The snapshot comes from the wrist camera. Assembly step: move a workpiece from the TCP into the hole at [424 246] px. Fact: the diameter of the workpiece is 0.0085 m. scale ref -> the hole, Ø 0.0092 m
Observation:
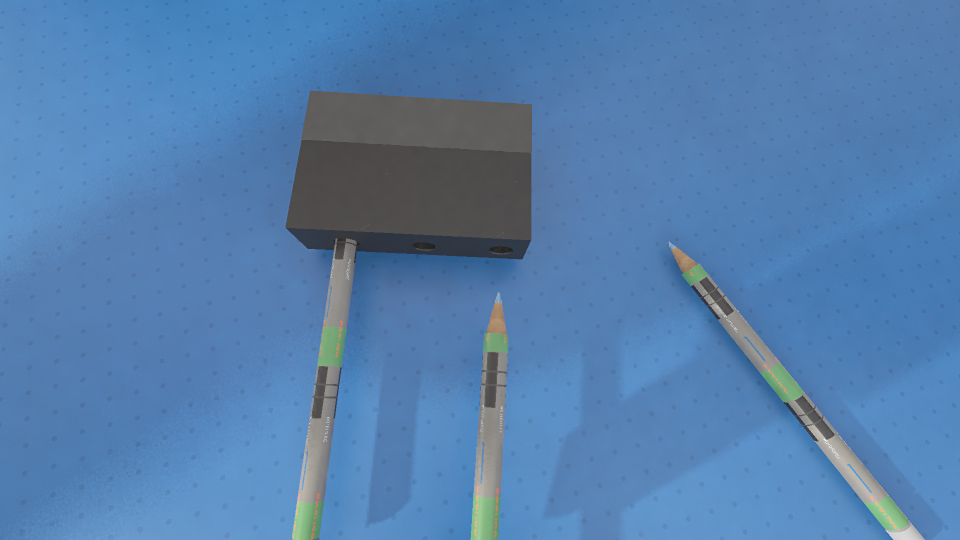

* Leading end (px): x=498, y=292
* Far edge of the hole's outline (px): x=424, y=250
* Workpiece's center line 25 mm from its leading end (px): x=494, y=364
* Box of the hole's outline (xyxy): [412, 242, 435, 250]
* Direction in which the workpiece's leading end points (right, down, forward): [0.07, -0.96, 0.27]
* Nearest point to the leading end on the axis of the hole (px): x=420, y=297
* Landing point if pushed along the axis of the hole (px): x=500, y=237
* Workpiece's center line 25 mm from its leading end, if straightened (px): x=497, y=364

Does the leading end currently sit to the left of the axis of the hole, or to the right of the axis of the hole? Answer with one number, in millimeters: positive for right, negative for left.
+29

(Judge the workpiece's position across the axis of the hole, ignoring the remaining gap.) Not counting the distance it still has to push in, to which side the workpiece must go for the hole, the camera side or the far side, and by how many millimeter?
To the far side, 15 mm.

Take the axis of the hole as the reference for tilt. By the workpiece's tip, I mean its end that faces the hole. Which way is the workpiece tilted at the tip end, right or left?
Right

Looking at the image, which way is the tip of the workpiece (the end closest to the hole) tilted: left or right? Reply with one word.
right
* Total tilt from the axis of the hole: 2 degrees
